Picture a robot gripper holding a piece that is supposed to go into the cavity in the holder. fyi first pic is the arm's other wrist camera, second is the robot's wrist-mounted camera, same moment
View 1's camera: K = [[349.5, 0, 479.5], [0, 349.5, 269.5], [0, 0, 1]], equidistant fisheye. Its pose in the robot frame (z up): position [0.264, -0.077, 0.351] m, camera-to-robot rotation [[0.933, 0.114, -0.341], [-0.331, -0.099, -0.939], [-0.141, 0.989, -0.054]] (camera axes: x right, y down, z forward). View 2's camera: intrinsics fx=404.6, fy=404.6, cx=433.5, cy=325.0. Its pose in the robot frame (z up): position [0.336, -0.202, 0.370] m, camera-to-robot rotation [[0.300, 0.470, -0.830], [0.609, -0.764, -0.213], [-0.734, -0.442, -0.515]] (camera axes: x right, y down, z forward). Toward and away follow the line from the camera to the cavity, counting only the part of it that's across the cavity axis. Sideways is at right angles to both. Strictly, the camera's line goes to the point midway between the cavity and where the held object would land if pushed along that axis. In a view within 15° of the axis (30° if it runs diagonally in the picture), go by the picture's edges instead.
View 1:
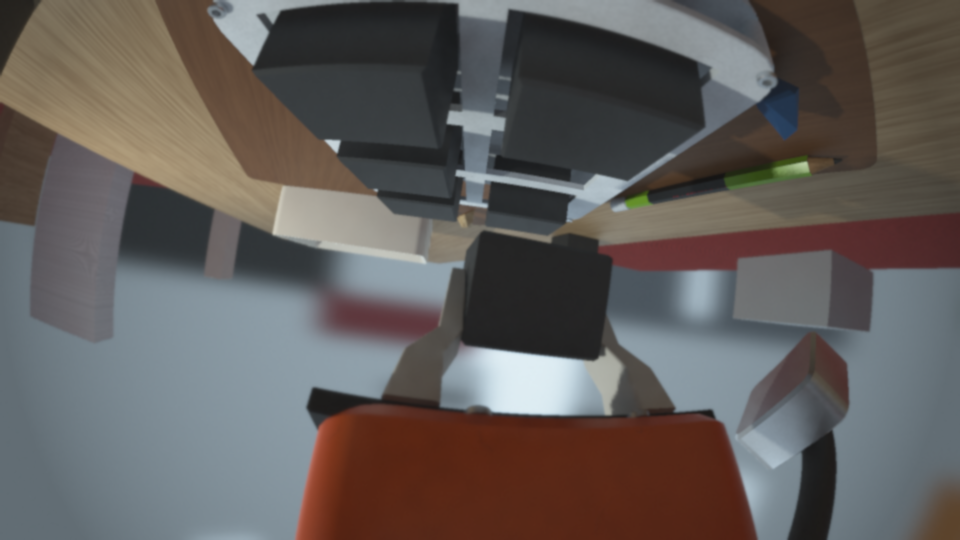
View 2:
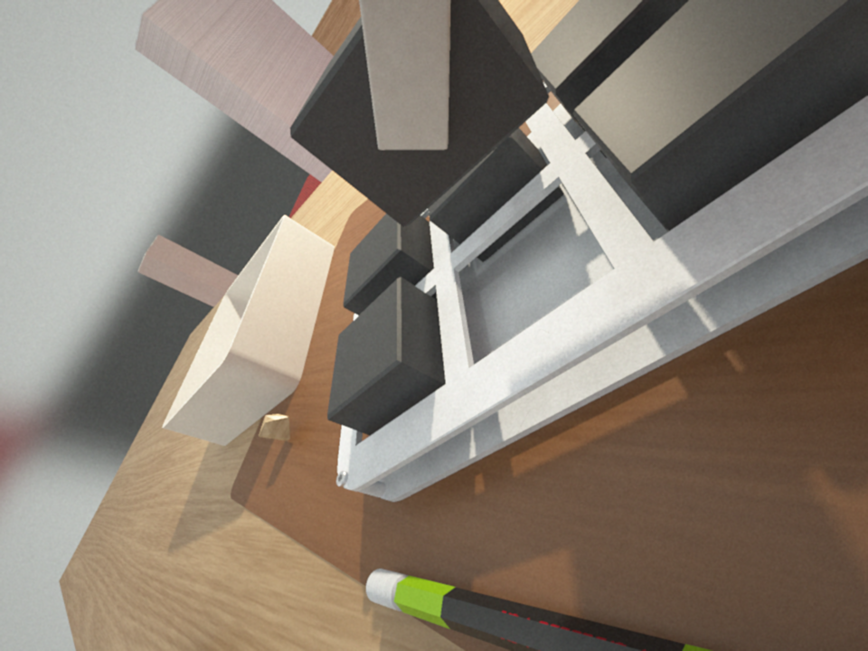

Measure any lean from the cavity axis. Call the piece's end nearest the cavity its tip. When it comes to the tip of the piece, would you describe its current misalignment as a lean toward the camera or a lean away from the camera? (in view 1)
Away
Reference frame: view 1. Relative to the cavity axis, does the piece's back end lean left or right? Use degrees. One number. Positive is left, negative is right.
1
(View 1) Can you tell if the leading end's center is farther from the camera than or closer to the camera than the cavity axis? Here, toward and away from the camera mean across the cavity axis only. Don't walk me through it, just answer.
Closer
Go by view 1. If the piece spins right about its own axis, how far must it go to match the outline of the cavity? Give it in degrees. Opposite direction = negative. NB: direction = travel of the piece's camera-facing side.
-6
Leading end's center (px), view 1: (531, 250)
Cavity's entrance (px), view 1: (546, 164)
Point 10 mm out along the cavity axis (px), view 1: (543, 189)
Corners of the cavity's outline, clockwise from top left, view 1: (491, 129), (624, 155), (583, 190), (485, 173)
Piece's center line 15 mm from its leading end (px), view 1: (524, 298)
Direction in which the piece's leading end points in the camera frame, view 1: [0.16, -0.98, 0.09]
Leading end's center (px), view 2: (467, 131)
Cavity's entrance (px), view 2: (515, 268)
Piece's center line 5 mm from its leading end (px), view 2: (452, 115)
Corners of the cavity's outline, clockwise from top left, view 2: (453, 268), (558, 176), (614, 268), (468, 368)
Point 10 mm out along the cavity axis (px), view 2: (492, 249)
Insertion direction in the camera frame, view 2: [0.73, 0.44, 0.52]
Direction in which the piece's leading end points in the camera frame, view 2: [0.71, 0.47, 0.52]
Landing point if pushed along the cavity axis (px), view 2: (558, 222)
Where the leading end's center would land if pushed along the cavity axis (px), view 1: (543, 145)
